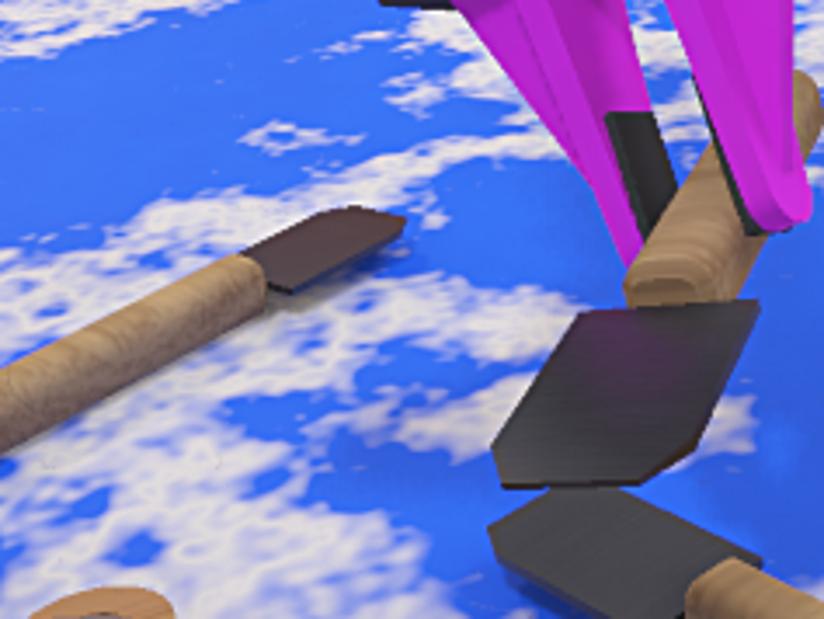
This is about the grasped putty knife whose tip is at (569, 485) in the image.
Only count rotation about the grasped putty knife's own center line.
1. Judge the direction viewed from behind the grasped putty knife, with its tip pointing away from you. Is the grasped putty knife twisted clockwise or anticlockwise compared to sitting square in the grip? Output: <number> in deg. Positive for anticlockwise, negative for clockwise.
18.9

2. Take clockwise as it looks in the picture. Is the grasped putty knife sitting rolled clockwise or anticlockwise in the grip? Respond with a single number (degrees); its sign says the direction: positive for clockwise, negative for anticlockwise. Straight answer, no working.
18.9
